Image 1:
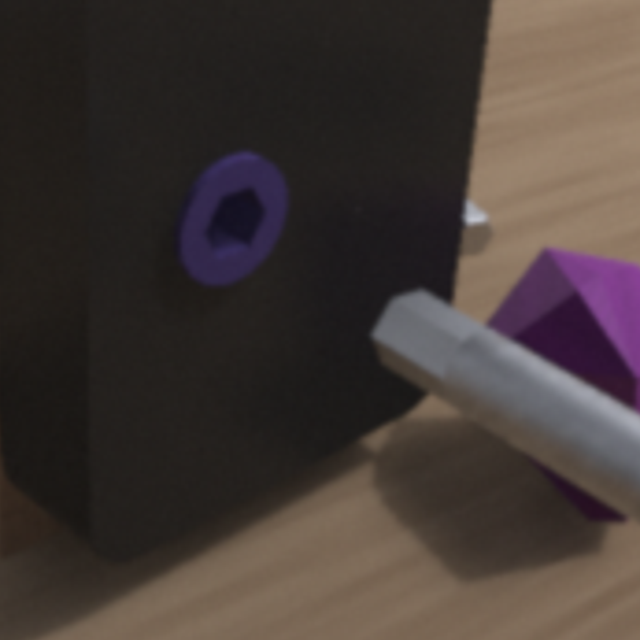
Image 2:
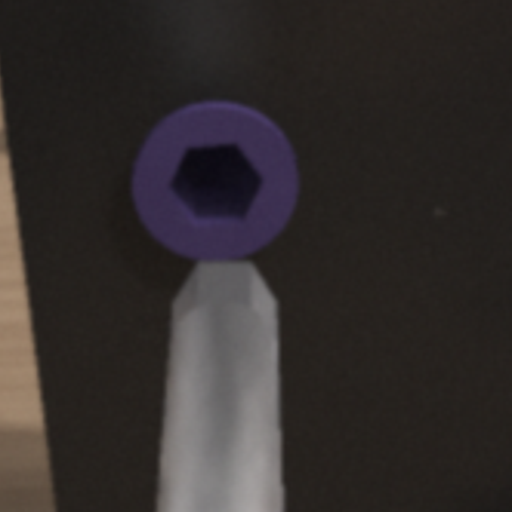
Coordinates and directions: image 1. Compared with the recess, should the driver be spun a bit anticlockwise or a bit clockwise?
anticlockwise
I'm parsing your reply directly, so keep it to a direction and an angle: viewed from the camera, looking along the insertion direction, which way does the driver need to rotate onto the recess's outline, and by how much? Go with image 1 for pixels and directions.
counterclockwise 5°
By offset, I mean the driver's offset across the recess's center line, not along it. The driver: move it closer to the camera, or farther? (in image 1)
Closer
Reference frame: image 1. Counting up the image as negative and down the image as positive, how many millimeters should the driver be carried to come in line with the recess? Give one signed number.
-0.7 mm
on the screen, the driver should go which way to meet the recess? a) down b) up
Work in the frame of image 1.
b
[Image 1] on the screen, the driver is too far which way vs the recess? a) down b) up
a
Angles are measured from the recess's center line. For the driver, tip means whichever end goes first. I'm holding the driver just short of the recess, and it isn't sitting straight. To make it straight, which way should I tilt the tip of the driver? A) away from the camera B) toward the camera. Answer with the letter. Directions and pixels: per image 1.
B
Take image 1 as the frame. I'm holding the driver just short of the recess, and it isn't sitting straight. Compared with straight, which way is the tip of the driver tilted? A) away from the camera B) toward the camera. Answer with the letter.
A
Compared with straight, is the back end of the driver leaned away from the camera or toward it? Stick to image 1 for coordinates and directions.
Toward the camera
